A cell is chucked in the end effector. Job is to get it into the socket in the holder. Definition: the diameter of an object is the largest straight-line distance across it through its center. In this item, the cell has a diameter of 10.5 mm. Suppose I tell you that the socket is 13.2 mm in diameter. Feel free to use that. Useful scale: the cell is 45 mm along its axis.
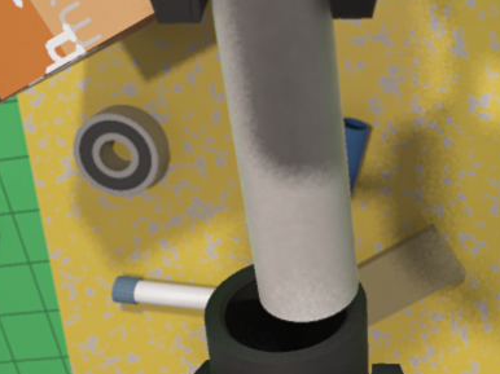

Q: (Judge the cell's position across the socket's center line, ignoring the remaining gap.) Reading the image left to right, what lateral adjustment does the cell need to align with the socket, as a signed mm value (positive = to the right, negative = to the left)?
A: -2.5 mm

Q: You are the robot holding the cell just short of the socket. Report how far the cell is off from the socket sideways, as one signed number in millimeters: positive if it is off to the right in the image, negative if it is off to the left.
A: +2.5 mm

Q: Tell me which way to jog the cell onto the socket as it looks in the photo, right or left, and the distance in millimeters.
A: Left, 2.5 millimeters

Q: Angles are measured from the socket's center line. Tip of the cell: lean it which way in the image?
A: Left

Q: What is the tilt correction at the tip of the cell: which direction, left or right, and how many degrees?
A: Left, 3°
